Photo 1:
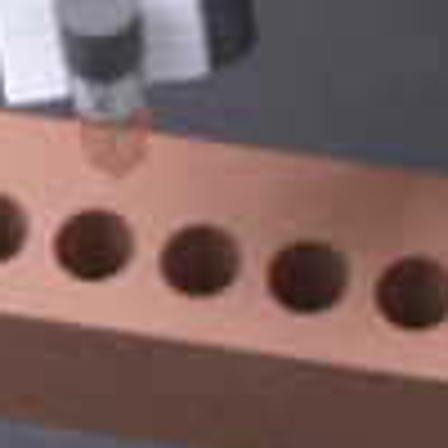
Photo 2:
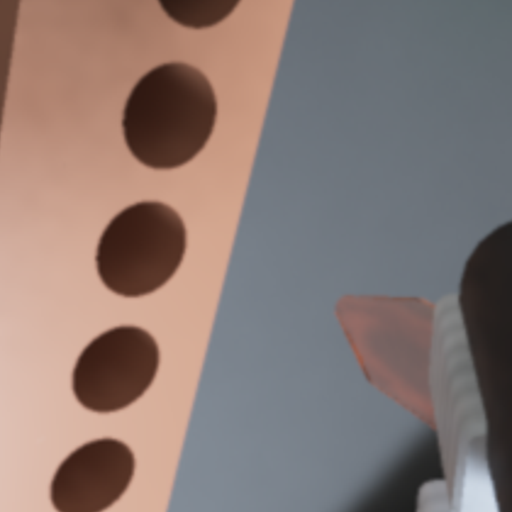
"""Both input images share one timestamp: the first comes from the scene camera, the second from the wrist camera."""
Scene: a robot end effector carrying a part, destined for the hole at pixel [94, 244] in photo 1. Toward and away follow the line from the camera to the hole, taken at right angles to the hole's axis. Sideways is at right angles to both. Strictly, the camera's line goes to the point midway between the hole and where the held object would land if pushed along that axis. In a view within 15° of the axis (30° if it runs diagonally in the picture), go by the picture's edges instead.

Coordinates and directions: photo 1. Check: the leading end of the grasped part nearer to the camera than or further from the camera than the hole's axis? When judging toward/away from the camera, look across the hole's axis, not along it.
nearer

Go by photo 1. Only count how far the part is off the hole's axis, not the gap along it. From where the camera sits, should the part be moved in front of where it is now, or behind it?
behind
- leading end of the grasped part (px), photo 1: (119, 170)
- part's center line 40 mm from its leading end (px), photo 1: (98, 13)
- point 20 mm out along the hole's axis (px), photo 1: (83, 175)
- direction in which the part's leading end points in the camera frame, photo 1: [0.08, 0.35, 0.93]
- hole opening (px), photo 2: (142, 250)
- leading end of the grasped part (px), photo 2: (344, 306)
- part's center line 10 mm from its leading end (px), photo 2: (415, 353)
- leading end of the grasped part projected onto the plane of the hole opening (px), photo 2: (180, 198)
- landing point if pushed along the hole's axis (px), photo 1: (133, 273)
